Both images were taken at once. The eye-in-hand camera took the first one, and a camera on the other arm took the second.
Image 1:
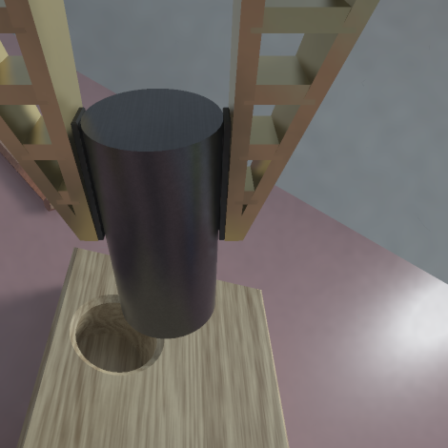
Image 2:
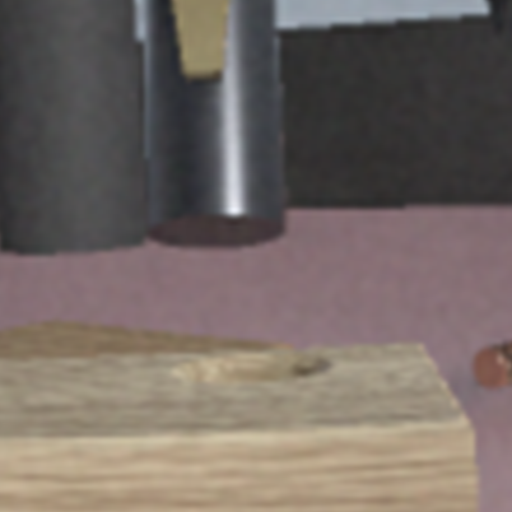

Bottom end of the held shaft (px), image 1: (168, 299)
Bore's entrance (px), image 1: (118, 331)
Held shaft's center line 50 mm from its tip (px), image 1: (152, 116)
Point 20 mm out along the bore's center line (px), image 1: (133, 292)
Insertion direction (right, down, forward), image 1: [-0.34, 0.66, 0.67]
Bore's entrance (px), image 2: (252, 367)
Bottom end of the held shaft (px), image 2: (216, 232)
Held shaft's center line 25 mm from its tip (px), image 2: (212, 99)
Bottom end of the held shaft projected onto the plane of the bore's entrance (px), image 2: (223, 377)
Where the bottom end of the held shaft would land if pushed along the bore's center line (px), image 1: (144, 350)
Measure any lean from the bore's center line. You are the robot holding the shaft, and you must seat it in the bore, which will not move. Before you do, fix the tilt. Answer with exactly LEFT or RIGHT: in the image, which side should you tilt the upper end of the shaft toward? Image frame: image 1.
RIGHT
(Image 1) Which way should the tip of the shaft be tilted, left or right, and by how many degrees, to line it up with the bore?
Left, 19.5 degrees
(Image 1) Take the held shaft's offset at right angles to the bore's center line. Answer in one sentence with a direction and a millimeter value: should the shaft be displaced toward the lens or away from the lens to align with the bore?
It should be displaced 3 mm away from the lens.
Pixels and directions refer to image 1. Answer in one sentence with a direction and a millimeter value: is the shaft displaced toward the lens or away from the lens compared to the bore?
It is displaced 3 mm toward the lens.
